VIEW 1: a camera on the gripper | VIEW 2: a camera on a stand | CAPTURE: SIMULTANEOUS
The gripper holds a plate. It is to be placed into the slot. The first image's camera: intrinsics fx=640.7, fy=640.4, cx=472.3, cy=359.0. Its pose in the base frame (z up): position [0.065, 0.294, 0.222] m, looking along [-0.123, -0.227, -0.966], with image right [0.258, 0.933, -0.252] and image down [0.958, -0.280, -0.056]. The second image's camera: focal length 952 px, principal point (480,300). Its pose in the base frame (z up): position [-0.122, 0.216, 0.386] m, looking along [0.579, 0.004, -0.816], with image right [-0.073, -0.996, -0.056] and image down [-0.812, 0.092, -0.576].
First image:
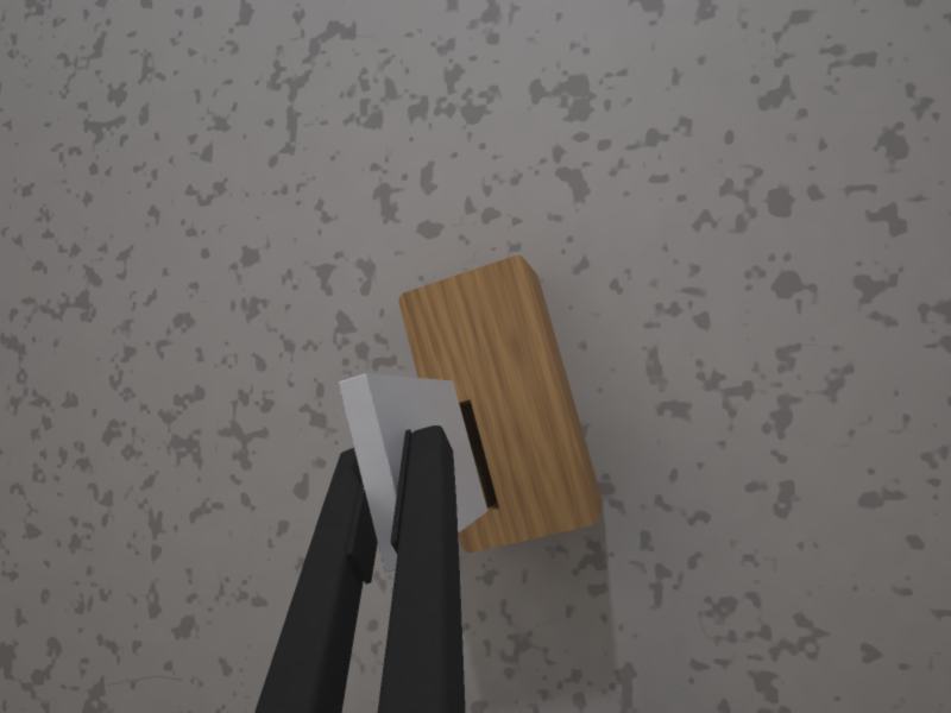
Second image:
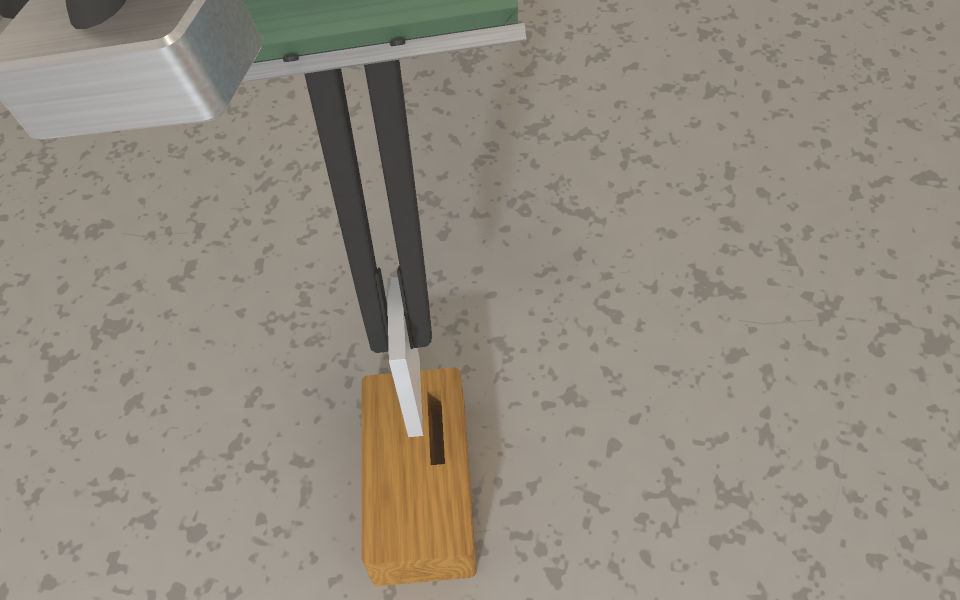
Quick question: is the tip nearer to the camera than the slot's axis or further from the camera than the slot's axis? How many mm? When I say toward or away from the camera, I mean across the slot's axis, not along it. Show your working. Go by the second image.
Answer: The second image: tip at (414,397), slot at (435,426)
The first image: tip at (460,447), slot at (475,455)
Let g be the gap along the axis, d the offset away from the second image's camera, and s the offset to the right in the second image
s ≈ -6.1 mm
In the second image it looks 13.1 mm out along the axis: 0.47 g + 0.88 d + 0.01 s = 13.1
In the first image it looks -3.4 mm across the axis (down is positive): 1.0 d + 0.06 s = -3.4
Solving: g = 33.7 mm, d = -3.0 mm
So: nearer, 3.0 mm
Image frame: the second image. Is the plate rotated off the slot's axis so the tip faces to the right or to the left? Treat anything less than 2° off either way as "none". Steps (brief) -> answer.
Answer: Tip at (414,397)
50 mm back along its center line: (398,327)
If it were straight, that would be at (398,327)
The difference has a component of 0.0 px to the right
At about 2.86 px/mm, that's 0.0 / 2.86 = 0.0 mm
Its tail end leans asin(0.0 / 50) = 0° that way
So: none
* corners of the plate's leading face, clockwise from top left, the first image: (433,386), (453,380), (487,510), (467,515)
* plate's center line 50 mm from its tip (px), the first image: (387,468)
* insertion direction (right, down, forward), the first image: [0.25, 0.06, 0.97]
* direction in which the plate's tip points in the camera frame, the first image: [0.25, 0.06, 0.97]
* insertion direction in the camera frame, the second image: [0.06, 0.58, 0.82]
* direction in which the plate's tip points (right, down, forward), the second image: [0.06, 0.58, 0.82]
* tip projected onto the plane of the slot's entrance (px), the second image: (423,436)
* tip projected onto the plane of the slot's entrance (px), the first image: (489,439)
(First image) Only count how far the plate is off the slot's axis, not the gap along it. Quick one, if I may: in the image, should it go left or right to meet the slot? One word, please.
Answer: left
